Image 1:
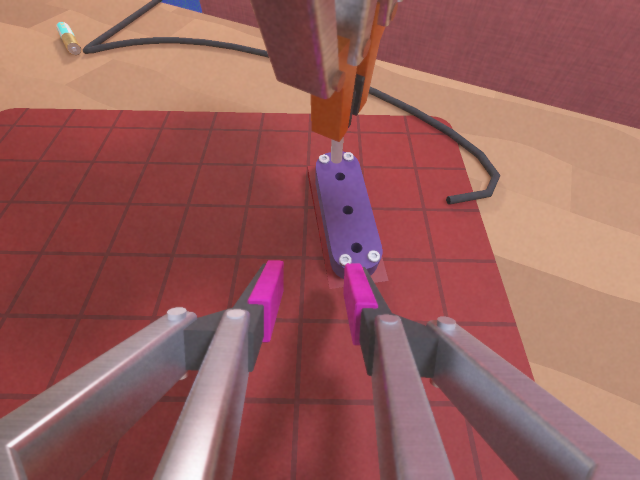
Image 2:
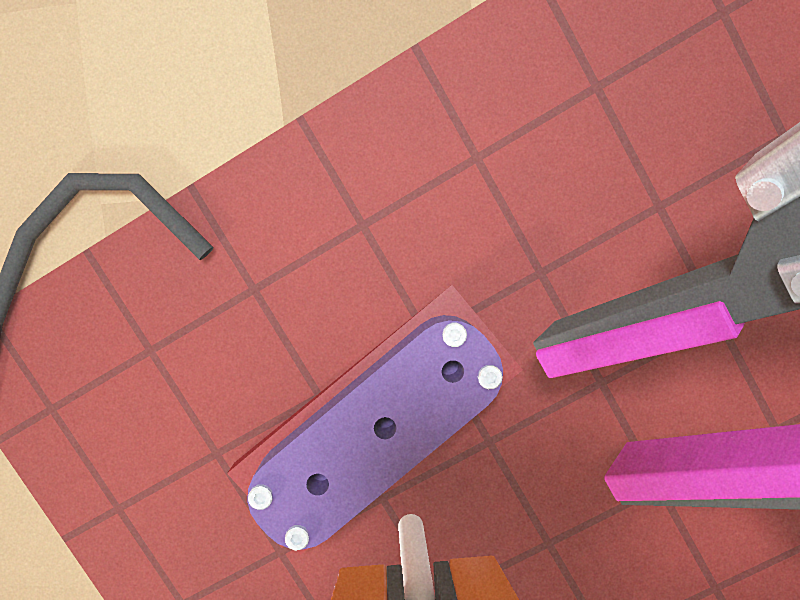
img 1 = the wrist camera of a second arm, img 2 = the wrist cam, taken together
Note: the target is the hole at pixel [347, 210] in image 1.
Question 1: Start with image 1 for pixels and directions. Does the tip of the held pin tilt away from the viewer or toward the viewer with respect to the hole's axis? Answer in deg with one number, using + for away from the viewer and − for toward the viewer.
-1

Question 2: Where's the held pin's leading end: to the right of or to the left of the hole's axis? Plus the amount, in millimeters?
left, 8.7 mm

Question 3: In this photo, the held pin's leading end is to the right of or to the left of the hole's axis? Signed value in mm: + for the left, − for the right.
+8.7
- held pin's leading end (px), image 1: [336, 159]
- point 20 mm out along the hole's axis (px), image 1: [352, 186]
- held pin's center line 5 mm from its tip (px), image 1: [336, 150]
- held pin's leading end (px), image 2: [410, 525]
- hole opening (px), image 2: [385, 428]
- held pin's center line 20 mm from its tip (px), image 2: [418, 588]
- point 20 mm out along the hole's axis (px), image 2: [386, 454]
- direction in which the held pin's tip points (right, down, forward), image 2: [-0.04, -0.11, 0.99]
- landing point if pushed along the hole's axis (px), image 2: [402, 457]
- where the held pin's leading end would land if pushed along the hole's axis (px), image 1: [331, 209]

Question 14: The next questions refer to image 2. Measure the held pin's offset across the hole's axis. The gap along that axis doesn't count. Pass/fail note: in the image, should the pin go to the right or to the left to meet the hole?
To the left

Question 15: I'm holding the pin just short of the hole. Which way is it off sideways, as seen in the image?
Right.
